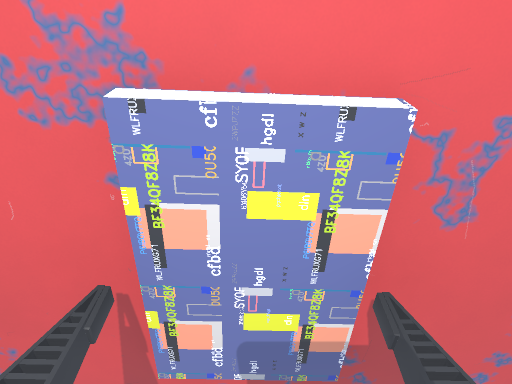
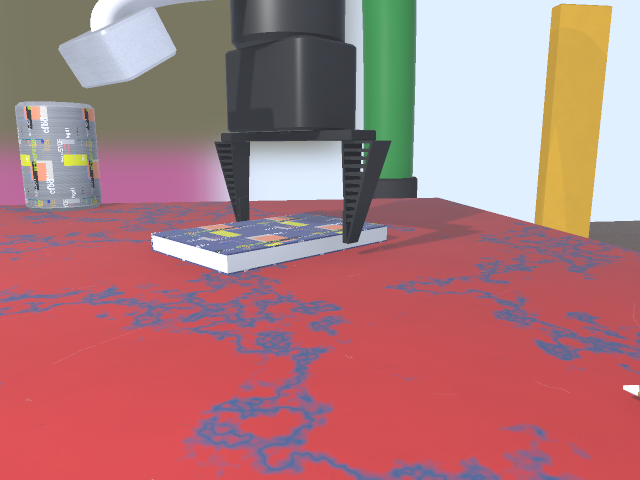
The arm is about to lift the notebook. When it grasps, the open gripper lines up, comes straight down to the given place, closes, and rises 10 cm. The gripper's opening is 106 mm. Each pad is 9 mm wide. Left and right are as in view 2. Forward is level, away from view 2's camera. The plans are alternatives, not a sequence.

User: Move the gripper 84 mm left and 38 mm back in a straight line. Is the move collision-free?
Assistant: No

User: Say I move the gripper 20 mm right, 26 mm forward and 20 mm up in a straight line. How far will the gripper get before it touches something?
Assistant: All the way

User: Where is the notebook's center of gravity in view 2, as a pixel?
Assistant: [274, 237]

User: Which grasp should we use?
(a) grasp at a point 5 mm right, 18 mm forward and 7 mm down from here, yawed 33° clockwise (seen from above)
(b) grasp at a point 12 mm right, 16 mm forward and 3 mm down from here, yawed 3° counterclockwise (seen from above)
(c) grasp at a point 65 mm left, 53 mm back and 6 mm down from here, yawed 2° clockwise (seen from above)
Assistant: (b)

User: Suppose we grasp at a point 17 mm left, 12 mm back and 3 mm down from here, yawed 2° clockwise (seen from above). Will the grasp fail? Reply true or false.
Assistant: false

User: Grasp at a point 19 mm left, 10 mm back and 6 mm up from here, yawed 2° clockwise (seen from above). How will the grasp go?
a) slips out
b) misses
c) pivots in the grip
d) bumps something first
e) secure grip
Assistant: b

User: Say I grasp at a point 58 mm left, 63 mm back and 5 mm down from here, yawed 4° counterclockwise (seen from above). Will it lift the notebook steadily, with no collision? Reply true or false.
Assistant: false

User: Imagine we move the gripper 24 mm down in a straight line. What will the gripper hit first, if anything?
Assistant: The table

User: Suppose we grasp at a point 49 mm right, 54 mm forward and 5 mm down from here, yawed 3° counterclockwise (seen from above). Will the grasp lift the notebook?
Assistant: No.

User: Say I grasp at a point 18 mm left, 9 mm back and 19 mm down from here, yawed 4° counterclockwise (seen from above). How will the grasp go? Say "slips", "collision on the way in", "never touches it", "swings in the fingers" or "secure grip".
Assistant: collision on the way in

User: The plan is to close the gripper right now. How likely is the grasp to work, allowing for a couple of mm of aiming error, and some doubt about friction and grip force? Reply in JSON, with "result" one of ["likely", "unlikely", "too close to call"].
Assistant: {"result": "too close to call"}

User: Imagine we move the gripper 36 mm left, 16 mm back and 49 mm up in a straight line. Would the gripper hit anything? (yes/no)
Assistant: no
